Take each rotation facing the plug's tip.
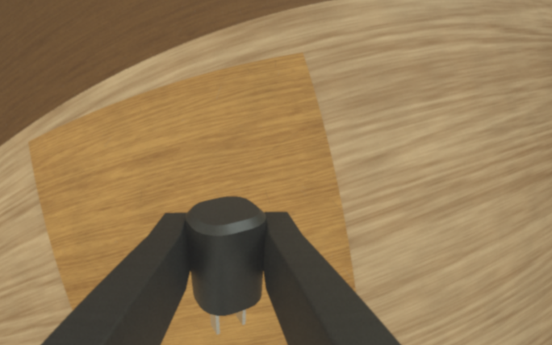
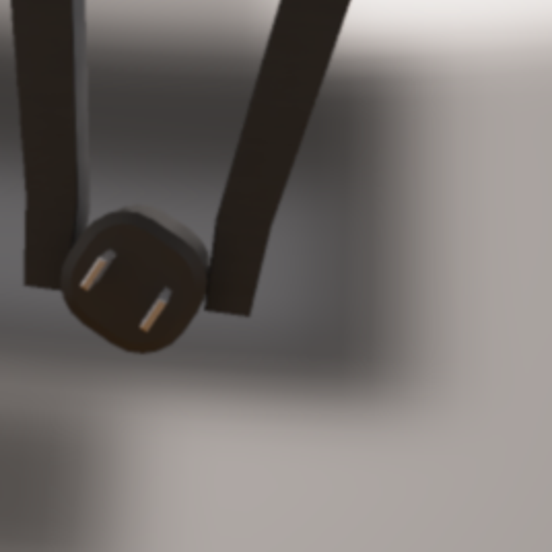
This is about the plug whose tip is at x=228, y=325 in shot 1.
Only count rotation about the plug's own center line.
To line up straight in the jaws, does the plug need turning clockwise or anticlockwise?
Anticlockwise
